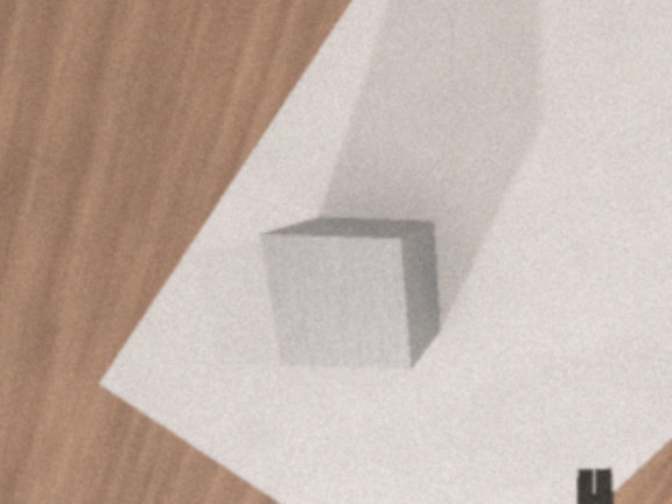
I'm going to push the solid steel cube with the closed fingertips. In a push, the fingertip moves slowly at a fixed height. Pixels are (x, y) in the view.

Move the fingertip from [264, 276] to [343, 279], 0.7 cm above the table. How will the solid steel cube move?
It slides along with almost no turn.
